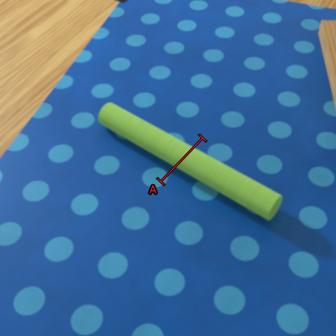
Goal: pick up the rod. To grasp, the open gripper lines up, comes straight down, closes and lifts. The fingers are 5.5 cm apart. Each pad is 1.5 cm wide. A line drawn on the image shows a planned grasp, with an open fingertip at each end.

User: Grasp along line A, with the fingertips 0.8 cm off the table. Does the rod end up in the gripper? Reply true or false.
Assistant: true
